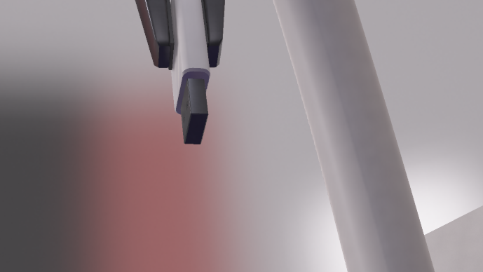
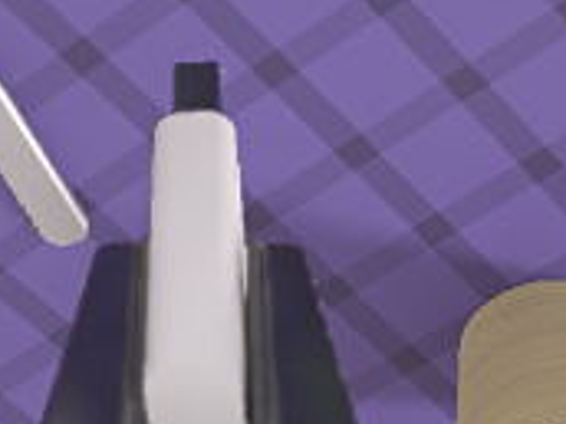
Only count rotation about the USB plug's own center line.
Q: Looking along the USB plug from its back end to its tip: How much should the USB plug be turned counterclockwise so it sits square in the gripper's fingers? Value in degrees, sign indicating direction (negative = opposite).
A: -5
